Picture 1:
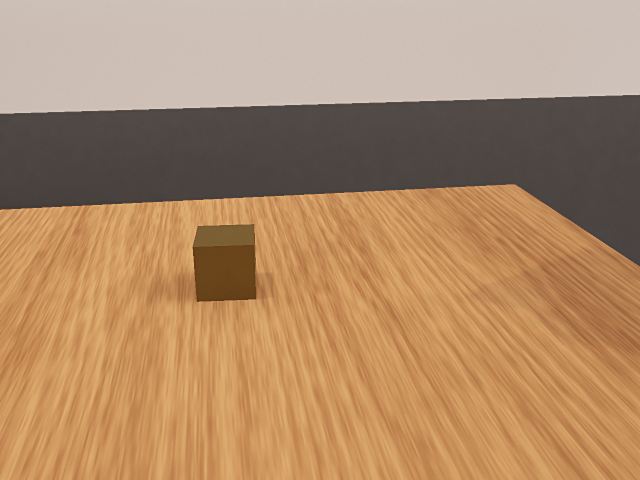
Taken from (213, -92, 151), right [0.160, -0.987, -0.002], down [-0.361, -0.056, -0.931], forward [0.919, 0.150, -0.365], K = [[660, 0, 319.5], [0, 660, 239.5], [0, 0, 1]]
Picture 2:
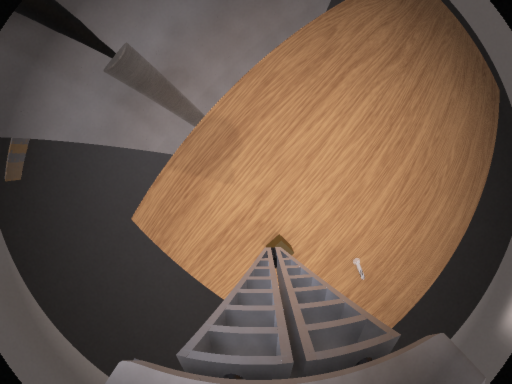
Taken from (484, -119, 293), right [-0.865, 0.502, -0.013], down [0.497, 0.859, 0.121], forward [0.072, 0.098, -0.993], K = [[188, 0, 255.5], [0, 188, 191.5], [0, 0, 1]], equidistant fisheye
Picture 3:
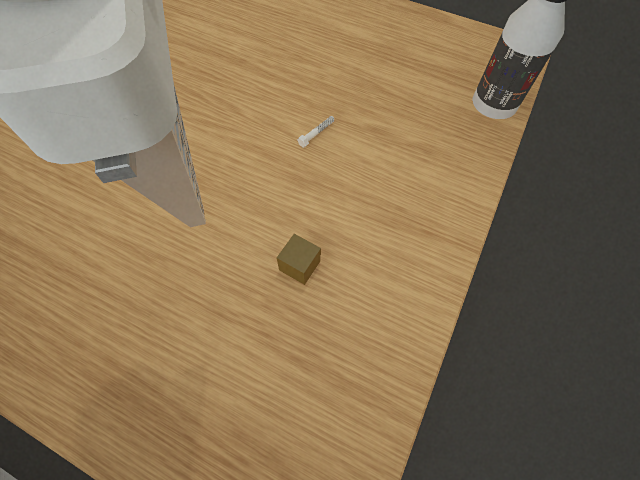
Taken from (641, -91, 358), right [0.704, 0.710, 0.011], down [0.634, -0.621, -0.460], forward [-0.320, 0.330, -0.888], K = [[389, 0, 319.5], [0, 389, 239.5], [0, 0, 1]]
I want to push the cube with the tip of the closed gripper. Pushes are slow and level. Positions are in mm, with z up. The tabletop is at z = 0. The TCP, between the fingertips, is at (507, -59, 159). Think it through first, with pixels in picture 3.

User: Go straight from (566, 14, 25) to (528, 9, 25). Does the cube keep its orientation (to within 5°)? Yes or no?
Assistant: Center of mass: (299, 259)
Path: (340, 284) to (307, 260)
The line of the push goes through the center of mass.
That leaves almost no lever to turn it.
Answer: Yes
